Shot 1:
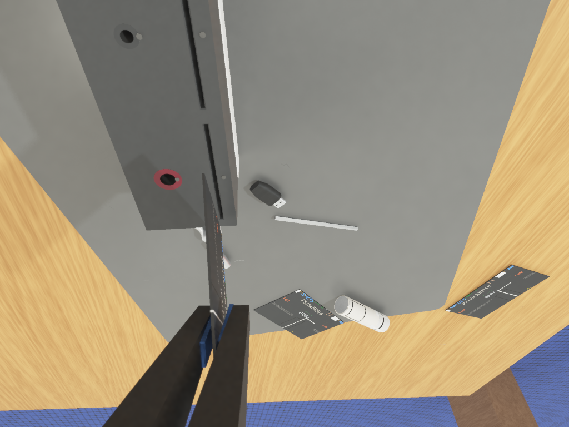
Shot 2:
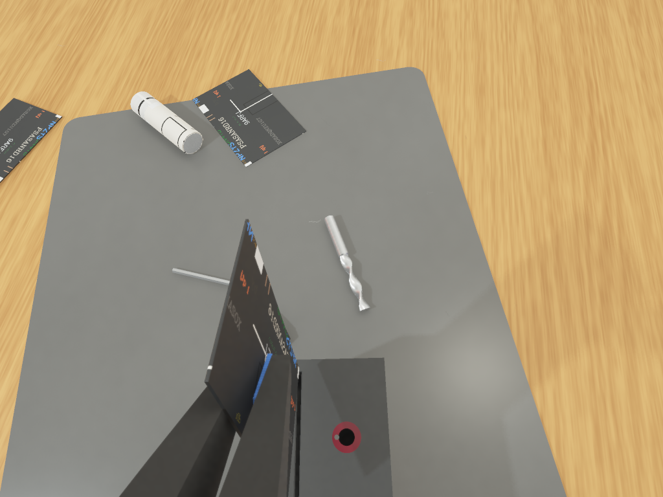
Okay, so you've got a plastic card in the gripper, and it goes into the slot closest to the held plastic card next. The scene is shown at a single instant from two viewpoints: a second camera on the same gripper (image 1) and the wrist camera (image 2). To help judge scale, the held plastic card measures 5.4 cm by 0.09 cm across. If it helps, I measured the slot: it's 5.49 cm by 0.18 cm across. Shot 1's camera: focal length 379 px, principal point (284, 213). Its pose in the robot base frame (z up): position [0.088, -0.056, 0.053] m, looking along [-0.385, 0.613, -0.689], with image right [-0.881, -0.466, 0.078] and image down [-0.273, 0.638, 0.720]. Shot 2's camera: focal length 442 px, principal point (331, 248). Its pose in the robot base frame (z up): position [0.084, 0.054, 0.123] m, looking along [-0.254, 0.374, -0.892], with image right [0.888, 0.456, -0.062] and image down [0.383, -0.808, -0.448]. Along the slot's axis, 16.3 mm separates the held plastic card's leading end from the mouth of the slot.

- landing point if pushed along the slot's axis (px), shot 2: (298, 433)
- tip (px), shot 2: (292, 430)
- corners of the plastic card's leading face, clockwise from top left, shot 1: (202, 175), (205, 174), (220, 228), (219, 228)
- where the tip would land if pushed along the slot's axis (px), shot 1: (214, 180)
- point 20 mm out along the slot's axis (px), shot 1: (212, 209)
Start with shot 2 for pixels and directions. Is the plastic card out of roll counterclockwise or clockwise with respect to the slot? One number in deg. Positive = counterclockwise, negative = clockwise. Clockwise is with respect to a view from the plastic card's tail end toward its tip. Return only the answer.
0
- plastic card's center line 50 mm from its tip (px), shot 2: (262, 361)
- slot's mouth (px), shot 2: (297, 437)
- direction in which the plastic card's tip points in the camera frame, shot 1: [-0.14, -0.90, 0.41]
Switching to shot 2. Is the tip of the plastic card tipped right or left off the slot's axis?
right
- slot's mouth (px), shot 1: (214, 177)
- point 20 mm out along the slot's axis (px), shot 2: (291, 434)
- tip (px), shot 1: (213, 205)
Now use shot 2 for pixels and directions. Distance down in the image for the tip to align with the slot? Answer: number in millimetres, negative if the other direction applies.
+2
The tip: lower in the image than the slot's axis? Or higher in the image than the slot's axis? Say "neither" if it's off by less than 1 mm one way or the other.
higher
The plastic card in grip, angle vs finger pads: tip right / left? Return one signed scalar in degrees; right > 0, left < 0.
+7
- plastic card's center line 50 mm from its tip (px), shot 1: (221, 327)
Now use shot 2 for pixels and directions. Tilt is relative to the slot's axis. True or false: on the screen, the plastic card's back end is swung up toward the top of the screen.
True
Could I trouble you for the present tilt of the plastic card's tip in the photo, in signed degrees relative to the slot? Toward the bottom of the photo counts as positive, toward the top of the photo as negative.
+19°
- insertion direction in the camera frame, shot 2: [0.06, 0.45, 0.89]
